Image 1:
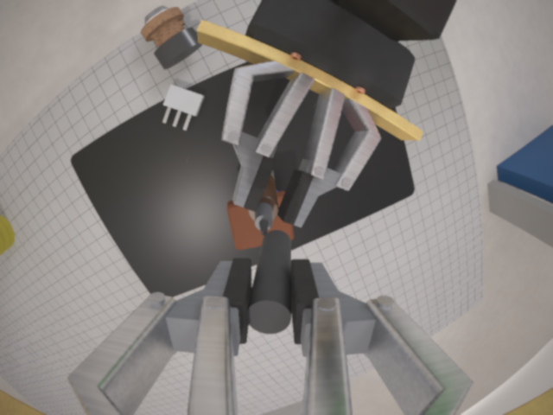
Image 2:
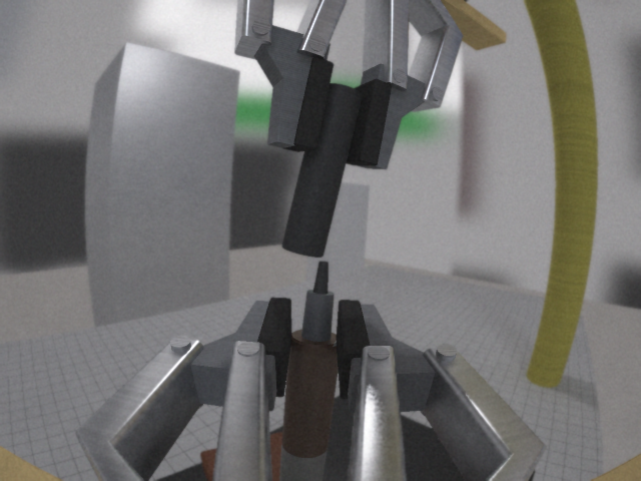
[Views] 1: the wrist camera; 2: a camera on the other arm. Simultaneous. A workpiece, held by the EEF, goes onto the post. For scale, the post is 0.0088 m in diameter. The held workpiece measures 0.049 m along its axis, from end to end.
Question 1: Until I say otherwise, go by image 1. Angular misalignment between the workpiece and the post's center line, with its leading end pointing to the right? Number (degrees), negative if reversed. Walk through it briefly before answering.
Leading end at (276, 242)
30 mm back along its center line: (272, 281)
If it were straight, that would be at (281, 289)
The difference has a component of 8.6 px to the left
At about 3.02 px/mm, that's 8.6 / 3.02 = 2.8 mm
Its tail end leans asin(2.8 / 30) = 5° that way, so its leading end points to the right
=> 5
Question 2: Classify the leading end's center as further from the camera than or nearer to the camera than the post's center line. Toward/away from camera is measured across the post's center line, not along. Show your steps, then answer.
Image 1: leading end at (276, 242), post at (264, 233)
Image 2: leading end at (302, 251), post at (323, 261)
Let g be the gap along the axis, d the offset away from image 1's camera, and s the offset to the right in image 1
s ≈ 5.0 mm
In image 1 it looks 4.3 mm out along the axis: 0.5 g + 0.87 d - 0.04 s = 4.3
In image 2 it looks 2.1 mm out along the axis: 0.99 g + 0.09 d - 0.05 s = 2.1
Solving: g = 2.0 mm, d = 4.0 mm
=> Further
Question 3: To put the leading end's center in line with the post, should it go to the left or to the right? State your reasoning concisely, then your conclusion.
Leading end at (276, 242), post at (264, 233)
Gap along the axis ≈ 2.0 mm
Pushed straight on, it lands at (276, 240)
Its miss has a component of 11.8 px to the right
Scale that way ≈ 2.34 px/mm
Offset = 11.8 / 2.34 = 5.0 mm
=> Left
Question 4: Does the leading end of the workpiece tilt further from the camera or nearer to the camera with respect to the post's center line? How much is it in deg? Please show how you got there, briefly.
Leading end at (276, 242)
30 mm back along its center line: (272, 281)
If it were straight, that would be at (281, 289)
The difference has a component of 7.8 px nearer to the camera
At about 2.27 px/mm, that's 7.8 / 2.27 = 3.4 mm
Its tail end leans asin(3.4 / 30) = 7° that way, so its leading end points further from the camera
=> Further, 7 deg
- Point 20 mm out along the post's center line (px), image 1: (265, 260)
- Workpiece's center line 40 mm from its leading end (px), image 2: (334, 118)
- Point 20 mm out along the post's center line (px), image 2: (330, 191)
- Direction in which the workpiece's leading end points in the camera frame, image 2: [-0.24, 0.97, 0.09]
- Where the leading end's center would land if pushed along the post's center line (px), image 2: (301, 258)
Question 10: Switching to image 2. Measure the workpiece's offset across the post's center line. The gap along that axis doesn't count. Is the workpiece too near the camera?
No
